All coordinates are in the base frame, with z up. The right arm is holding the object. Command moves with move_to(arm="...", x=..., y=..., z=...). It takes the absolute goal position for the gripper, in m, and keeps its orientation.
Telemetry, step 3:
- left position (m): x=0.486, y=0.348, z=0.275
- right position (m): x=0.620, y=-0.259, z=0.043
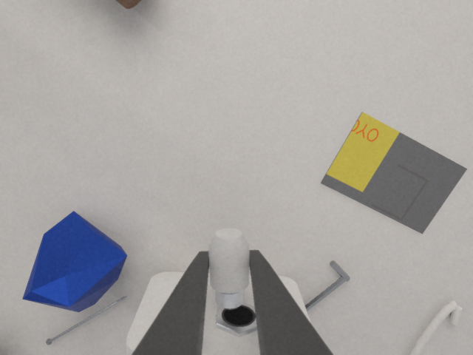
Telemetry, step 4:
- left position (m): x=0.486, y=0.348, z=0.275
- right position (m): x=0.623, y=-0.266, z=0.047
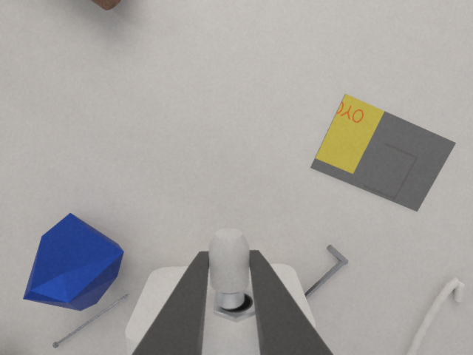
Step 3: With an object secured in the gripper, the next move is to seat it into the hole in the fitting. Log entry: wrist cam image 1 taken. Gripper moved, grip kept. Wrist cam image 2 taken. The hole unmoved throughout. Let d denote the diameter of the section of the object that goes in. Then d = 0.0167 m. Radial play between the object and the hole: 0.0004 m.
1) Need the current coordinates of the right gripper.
x=0.623, y=-0.266, z=0.047

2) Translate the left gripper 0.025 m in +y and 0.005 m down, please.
move_to(arm="left", x=0.486, y=0.373, z=0.270)
